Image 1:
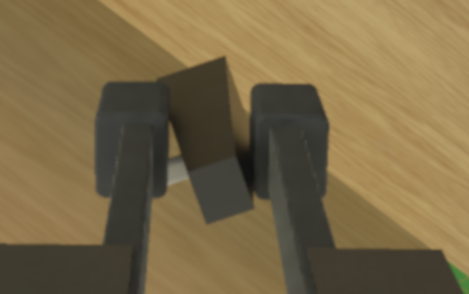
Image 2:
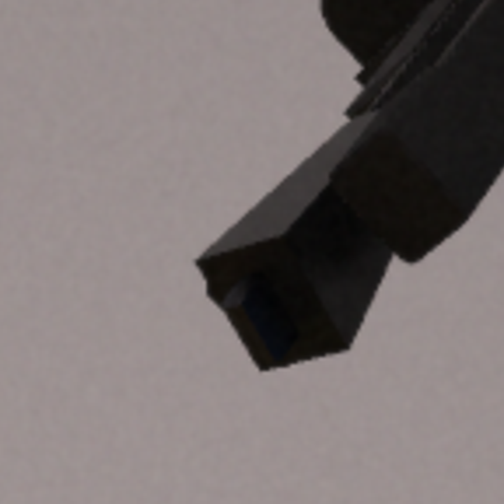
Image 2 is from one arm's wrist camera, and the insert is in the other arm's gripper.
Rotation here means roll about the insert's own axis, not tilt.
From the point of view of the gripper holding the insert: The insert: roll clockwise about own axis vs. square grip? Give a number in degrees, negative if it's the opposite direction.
-19
